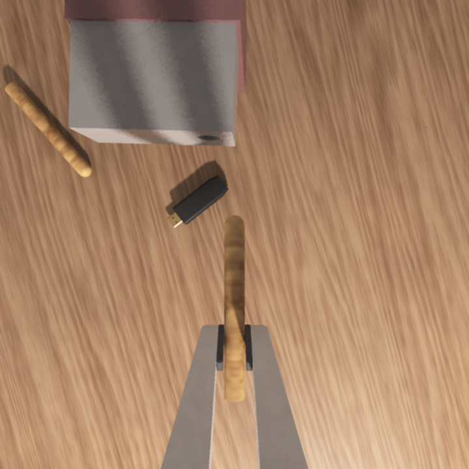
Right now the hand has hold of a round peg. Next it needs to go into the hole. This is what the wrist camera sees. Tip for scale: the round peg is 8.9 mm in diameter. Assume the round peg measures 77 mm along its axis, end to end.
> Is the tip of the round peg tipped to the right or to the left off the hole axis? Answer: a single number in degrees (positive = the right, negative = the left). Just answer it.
-2.1
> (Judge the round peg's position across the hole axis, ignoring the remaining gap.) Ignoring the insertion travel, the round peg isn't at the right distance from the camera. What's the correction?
Move it farther from the camera.
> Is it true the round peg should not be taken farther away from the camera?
No
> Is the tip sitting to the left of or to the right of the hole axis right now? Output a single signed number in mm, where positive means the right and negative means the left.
12.5
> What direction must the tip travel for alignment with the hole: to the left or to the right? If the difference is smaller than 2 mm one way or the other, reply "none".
left
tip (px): (234, 215)
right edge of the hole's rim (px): (219, 138)
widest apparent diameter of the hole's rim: 22 px
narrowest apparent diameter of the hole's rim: 5 px
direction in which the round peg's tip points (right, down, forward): [0.00, -1.00, 0.02]
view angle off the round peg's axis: 85.7 deg
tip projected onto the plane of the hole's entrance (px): (237, 131)
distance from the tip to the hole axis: 19.5 mm
